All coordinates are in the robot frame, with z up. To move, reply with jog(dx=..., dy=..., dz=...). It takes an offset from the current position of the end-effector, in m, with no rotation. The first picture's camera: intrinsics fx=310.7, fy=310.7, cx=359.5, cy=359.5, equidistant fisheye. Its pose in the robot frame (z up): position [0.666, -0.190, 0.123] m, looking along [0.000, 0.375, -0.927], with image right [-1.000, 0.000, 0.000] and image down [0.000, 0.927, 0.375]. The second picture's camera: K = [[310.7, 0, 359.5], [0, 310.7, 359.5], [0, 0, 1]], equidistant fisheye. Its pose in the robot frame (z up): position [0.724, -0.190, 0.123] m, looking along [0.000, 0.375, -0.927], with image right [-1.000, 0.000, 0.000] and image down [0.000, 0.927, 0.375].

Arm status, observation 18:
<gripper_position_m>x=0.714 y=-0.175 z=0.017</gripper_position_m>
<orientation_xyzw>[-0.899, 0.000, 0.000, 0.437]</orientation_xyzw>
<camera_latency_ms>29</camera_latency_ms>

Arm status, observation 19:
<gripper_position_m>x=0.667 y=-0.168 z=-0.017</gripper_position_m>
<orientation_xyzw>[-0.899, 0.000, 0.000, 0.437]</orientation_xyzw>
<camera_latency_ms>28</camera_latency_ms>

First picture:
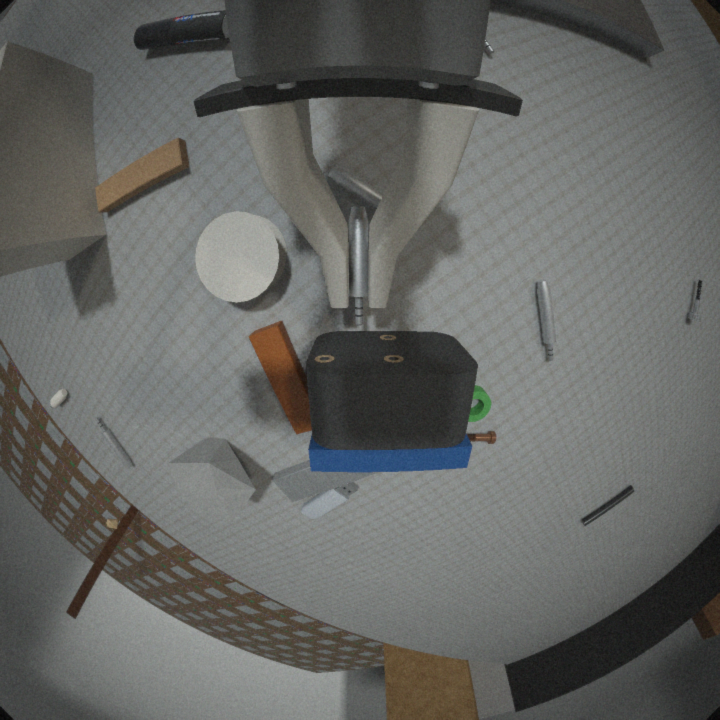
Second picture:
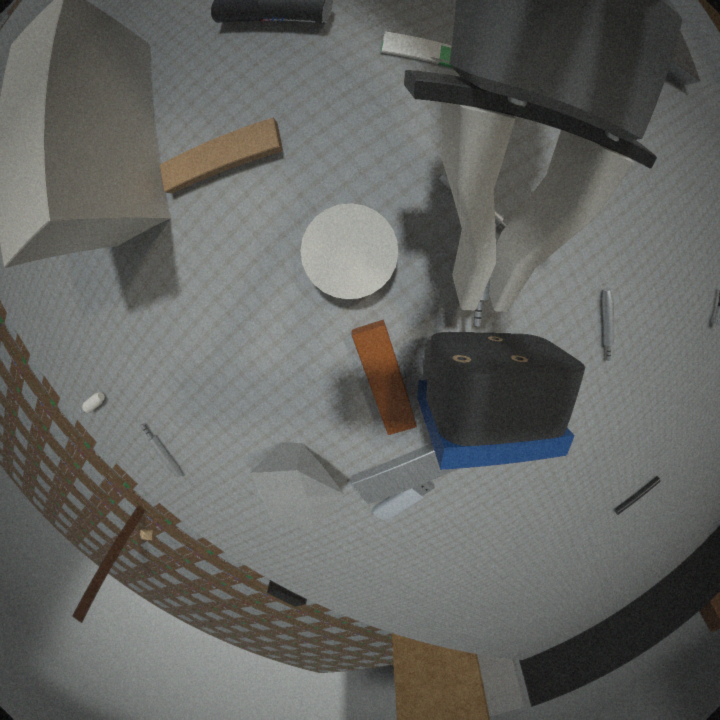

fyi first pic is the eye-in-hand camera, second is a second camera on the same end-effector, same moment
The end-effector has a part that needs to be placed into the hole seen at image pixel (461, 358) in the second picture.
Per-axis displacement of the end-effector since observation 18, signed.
x=-0.047 y=0.007 z=-0.034

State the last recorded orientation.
[-0.899, 0.000, 0.000, 0.437]

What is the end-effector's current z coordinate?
-0.017
